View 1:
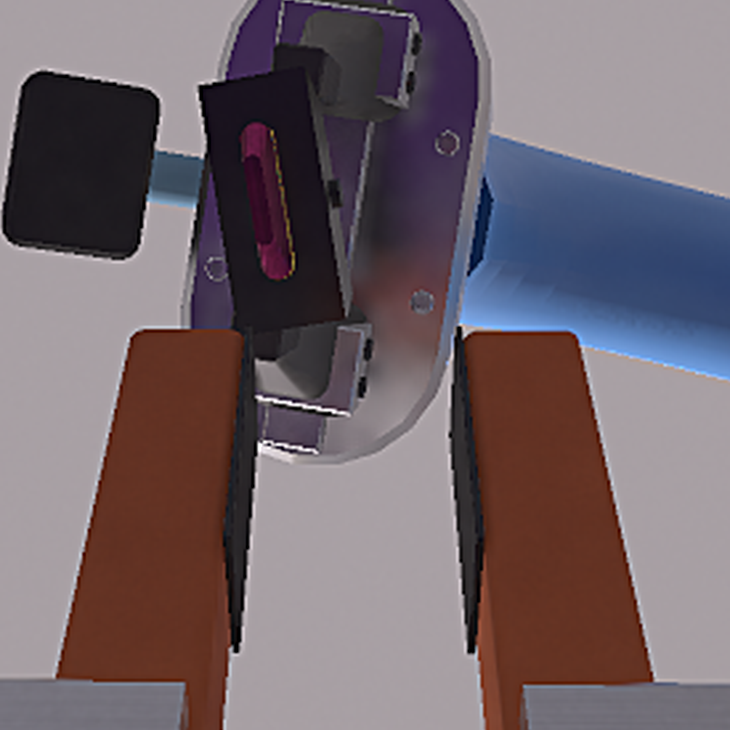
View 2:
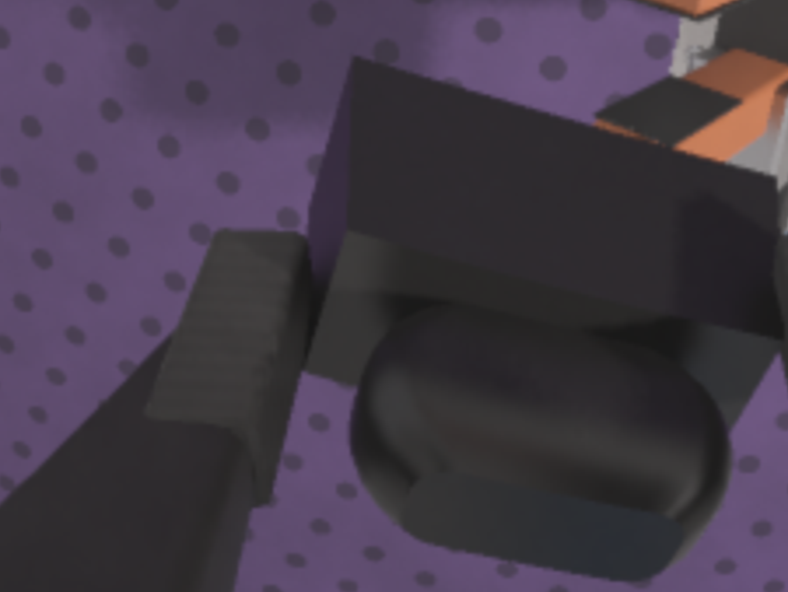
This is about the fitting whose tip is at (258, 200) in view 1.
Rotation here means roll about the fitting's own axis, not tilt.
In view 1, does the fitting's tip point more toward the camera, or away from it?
toward
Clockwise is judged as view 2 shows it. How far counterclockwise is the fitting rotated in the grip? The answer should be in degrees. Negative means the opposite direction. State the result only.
-19
